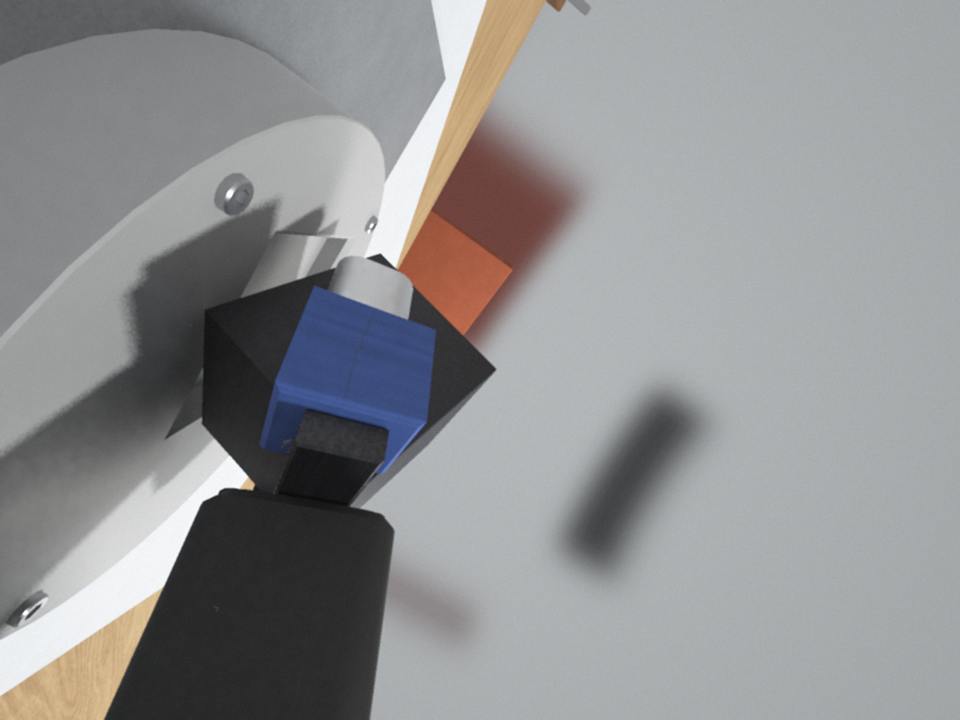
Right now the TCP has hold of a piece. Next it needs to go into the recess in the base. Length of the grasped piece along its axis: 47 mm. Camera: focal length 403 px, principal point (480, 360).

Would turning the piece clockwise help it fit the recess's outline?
Yes.
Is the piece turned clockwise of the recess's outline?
No.
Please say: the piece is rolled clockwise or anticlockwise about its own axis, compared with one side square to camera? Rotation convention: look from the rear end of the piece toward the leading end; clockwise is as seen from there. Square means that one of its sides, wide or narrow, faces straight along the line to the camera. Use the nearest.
Clockwise
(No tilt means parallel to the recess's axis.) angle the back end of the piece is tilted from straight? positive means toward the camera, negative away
+12°
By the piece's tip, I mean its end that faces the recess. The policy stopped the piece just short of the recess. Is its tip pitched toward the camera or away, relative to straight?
Its tip is pitched away from the camera.
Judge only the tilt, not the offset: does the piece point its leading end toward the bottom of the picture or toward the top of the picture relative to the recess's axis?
Up
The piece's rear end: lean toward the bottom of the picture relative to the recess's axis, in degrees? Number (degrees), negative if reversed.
14
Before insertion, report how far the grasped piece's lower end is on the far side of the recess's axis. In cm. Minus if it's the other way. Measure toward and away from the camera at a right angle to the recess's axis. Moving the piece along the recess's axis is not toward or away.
-1.0
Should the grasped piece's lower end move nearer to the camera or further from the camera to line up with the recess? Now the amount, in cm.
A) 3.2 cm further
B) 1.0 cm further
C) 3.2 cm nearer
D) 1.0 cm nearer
B
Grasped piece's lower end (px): (291, 336)
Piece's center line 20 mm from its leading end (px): (339, 387)
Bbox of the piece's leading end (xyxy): [201, 252, 380, 423]
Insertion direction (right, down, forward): [-0.82, -0.55, -0.16]
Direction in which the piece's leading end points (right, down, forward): [-0.70, -0.71, 0.10]
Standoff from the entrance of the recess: 0.8 cm
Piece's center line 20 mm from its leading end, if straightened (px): (353, 375)
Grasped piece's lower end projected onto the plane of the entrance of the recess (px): (264, 319)
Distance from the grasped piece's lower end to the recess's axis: 1.0 cm
